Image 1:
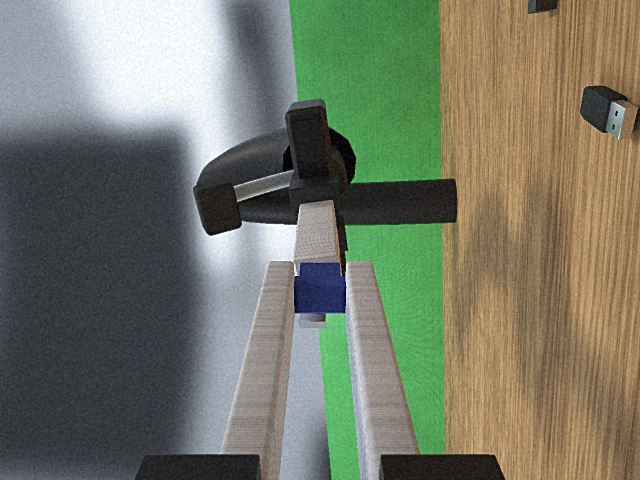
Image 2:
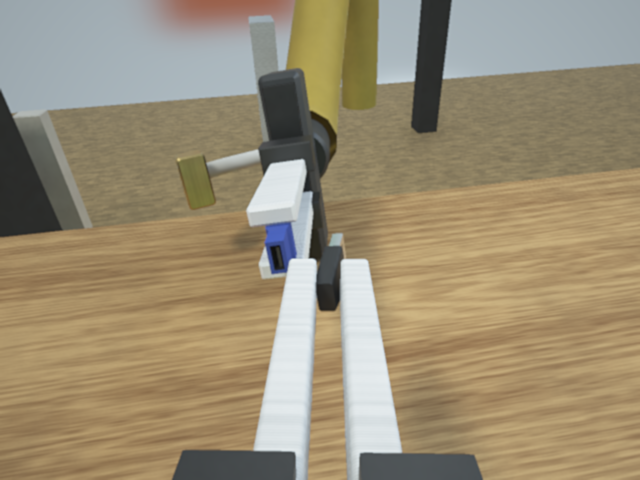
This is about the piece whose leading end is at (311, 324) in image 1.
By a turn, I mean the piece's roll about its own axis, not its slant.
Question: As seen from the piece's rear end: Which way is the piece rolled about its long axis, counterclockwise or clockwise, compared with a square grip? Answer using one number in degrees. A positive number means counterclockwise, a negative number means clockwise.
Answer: 8
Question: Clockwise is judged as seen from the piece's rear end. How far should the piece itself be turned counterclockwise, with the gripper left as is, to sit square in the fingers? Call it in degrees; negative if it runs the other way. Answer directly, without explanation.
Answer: -8
